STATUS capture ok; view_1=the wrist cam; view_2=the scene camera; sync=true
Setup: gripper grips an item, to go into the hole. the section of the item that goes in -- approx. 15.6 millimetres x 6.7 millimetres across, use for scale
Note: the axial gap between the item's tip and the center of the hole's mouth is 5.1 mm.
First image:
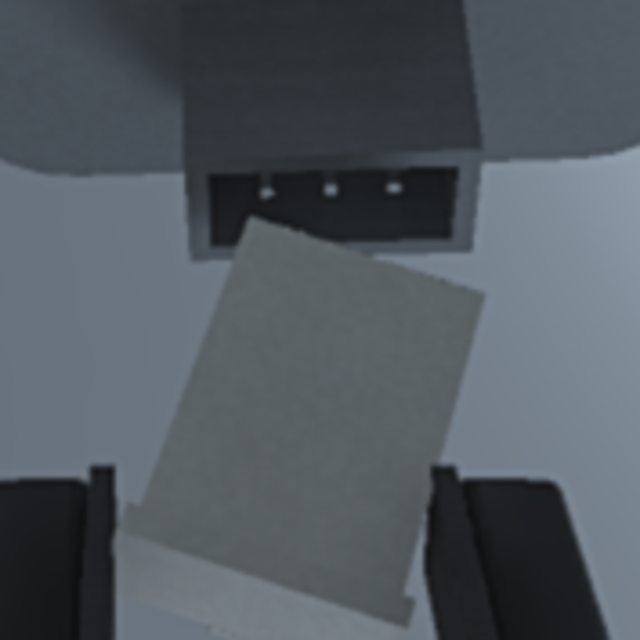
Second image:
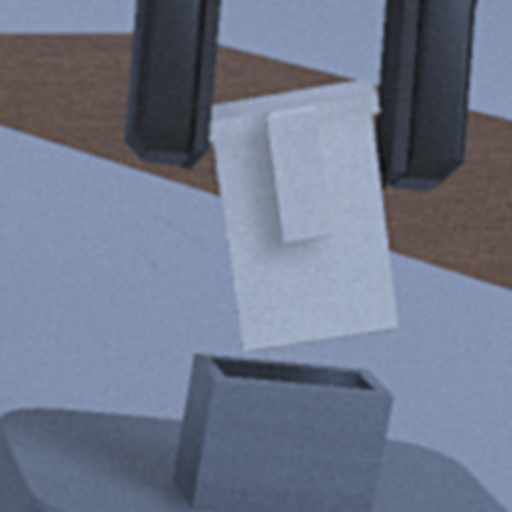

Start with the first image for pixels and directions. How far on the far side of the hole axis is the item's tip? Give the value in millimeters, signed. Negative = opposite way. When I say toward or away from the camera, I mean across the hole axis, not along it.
1.7
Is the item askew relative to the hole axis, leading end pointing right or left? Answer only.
right
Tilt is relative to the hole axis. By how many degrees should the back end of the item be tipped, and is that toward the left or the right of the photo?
18°, toward the right.
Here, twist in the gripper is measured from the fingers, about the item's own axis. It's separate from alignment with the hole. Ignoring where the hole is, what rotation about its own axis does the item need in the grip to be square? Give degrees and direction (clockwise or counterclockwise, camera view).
7° counterclockwise
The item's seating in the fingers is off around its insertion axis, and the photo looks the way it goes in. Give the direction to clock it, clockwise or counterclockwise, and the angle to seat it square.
counterclockwise, 7°
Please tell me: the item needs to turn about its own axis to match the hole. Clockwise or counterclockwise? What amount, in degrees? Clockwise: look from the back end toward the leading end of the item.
counterclockwise, 10°
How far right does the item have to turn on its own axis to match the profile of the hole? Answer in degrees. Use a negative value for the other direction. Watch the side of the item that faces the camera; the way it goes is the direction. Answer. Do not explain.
-10
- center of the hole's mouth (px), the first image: (331, 207)
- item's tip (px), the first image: (358, 282)
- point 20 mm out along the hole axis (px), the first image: (349, 461)
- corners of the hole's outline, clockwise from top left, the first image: (206, 174), (459, 165), (452, 239), (209, 247)
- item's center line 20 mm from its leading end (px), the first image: (274, 538)
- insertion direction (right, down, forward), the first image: [0.00, -0.79, 0.62]
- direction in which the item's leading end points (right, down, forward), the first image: [0.30, -0.76, 0.58]
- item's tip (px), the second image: (318, 332)
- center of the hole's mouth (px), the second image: (292, 374)
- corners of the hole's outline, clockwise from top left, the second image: (209, 357), (358, 371), (377, 390), (224, 377)
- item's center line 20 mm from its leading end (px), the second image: (293, 147)
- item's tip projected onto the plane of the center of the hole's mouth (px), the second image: (309, 379)
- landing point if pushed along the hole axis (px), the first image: (353, 222)
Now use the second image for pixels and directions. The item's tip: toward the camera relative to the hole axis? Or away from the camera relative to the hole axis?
toward
